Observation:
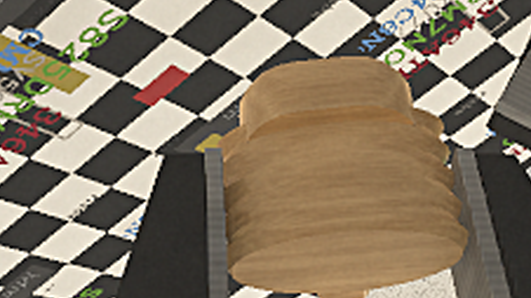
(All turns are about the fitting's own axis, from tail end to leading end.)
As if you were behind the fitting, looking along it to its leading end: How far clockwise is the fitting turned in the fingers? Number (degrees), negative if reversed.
-8
